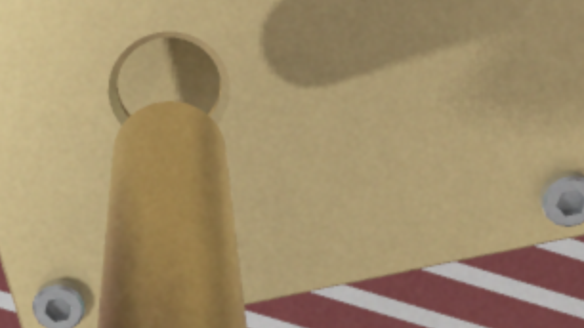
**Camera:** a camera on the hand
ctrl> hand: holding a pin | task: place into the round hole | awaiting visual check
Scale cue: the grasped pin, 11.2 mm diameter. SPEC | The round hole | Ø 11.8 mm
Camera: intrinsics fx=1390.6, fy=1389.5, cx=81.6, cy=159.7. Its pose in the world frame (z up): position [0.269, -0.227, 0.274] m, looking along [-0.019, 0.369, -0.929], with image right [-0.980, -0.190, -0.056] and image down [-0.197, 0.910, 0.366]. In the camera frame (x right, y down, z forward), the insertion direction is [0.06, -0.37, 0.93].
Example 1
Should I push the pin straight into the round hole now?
Yes. It's lined up and straight, so push it straight in.
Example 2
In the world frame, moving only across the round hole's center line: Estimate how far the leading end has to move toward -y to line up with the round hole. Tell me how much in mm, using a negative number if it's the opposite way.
-0.3
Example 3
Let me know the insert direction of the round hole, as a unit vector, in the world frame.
[0.00, 0.00, -1.00]
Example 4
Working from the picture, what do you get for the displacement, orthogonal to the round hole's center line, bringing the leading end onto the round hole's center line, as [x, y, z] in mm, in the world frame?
[-0.1, 0.3, 0.0]
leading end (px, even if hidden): (169, 151)
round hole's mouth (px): (169, 90)
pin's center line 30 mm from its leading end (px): (171, 291)
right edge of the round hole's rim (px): (221, 89)
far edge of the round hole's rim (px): (169, 139)
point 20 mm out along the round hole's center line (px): (169, 154)
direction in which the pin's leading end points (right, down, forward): [0.05, -0.37, 0.93]
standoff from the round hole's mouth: 20.0 mm
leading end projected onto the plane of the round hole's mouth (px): (169, 87)
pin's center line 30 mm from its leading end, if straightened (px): (170, 288)
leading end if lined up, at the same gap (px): (169, 154)
